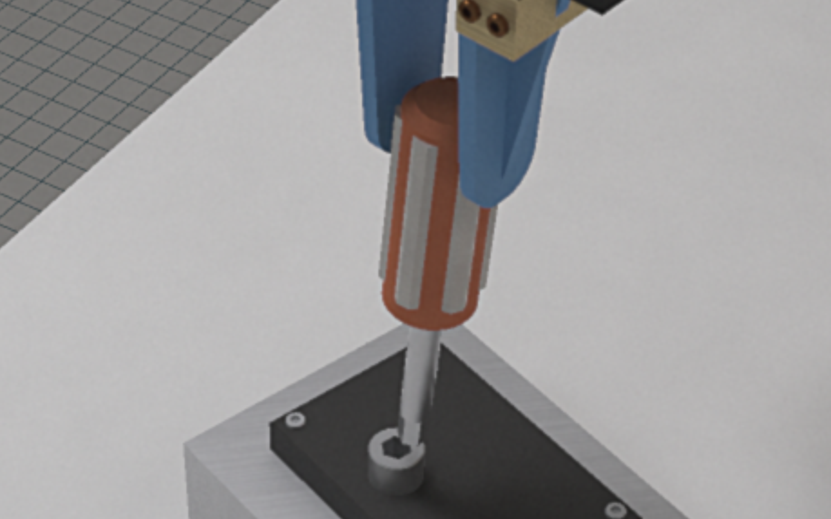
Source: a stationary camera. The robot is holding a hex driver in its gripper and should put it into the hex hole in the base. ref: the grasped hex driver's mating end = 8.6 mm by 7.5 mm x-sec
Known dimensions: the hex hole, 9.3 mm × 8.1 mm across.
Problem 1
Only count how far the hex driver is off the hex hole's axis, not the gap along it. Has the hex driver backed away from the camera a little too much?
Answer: No

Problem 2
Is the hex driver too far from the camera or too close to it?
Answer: Too close to the camera, by 4.9 mm.

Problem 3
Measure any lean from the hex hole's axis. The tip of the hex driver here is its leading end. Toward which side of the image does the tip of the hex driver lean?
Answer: Left

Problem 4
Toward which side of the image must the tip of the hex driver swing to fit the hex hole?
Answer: Right

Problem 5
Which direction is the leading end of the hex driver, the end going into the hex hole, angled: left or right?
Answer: left

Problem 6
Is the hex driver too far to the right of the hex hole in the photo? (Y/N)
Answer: Y

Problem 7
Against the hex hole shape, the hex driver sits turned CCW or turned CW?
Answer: CCW

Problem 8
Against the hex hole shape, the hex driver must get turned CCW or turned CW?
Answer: CW
